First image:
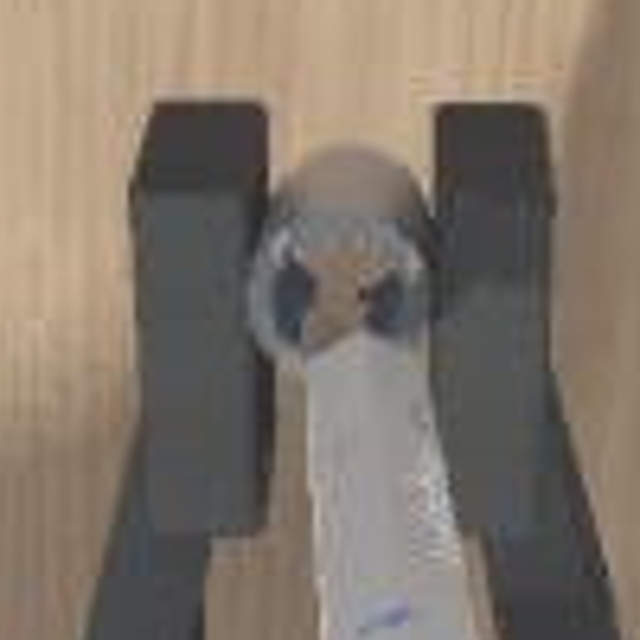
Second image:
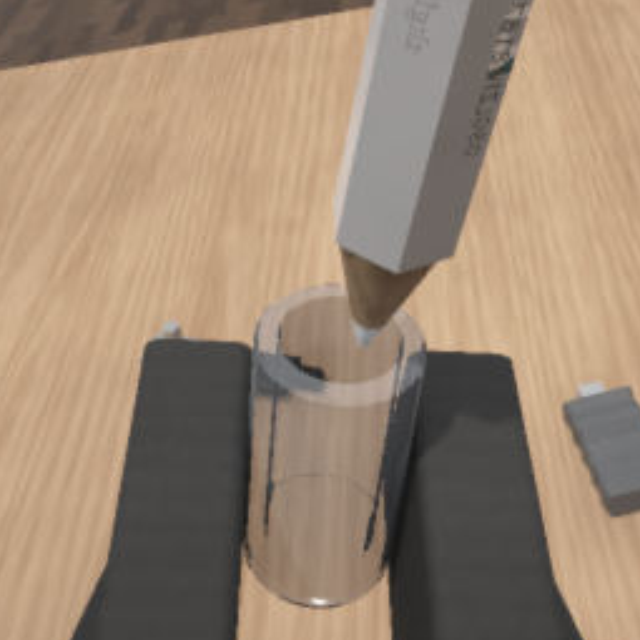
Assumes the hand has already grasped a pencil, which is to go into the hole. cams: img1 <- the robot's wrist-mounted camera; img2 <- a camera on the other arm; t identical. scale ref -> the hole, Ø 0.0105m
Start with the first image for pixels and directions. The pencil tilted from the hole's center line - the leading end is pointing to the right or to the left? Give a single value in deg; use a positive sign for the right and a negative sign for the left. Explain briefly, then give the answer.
Leading end at (357, 336)
30 mm back along its center line: (377, 491)
If it were straight, that would be at (343, 463)
The difference has a component of 37.4 px to the right
At about 15.06 px/mm, that's 37.4 / 15.06 = 2.5 mm
Its back end leans asin(2.5 / 30) = 5° that way, so its leading end points to the left
Answer: -5
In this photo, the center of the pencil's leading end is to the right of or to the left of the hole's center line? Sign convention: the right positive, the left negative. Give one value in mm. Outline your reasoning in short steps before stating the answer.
Leading end at (357, 336), hole at (338, 303)
Gap along the axis ≈ 1.6 mm
Pushed straight in, it lands at (358, 330)
Its miss has a component of 23.0 px to the right
Scale that way ≈ 12.78 px/mm
Offset = 23.0 / 12.78 = 1.8 mm
Answer: 1.8
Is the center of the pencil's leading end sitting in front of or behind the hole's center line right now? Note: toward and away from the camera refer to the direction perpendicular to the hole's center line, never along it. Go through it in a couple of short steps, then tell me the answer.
The first image: leading end at (357, 336), hole at (338, 303)
The second image: leading end at (362, 342), hole at (341, 337)
Let g be the gap along the axis, d the offset away from the first image's camera, and s the offset to the right in the first image
s ≈ 1.8 mm
In the first image it looks 2.3 mm out along the axis: 0.27 g + 0.96 d - 0.02 s = 2.3
In the second image it looks -0.1 mm out along the axis: 0.75 g - 0.67 d - 0.01 s = -0.1
Solving: g = 1.6 mm, d = 2.0 mm
Answer: Behind
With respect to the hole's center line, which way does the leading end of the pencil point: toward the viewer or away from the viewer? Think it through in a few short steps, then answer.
Leading end at (357, 336)
30 mm back along its center line: (377, 491)
If it were straight, that would be at (343, 463)
The difference has a component of 24.5 px away from the viewer
At about 14.16 px/mm, that's 24.5 / 14.16 = 1.7 mm
Its back end leans asin(1.7 / 30) = 3° that way, so its leading end points toward the viewer
Answer: Toward
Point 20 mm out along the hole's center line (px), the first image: (327, 379)
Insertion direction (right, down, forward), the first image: [-0.03, -0.37, 0.93]
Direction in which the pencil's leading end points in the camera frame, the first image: [-0.10, -0.44, 0.89]
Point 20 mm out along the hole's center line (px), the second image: (365, 126)
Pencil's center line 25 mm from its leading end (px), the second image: (432, 71)
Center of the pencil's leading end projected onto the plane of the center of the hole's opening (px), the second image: (360, 357)
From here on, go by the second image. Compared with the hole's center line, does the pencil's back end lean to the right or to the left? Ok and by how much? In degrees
Right, 5 deg
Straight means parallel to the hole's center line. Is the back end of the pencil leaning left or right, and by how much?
Right, 5°
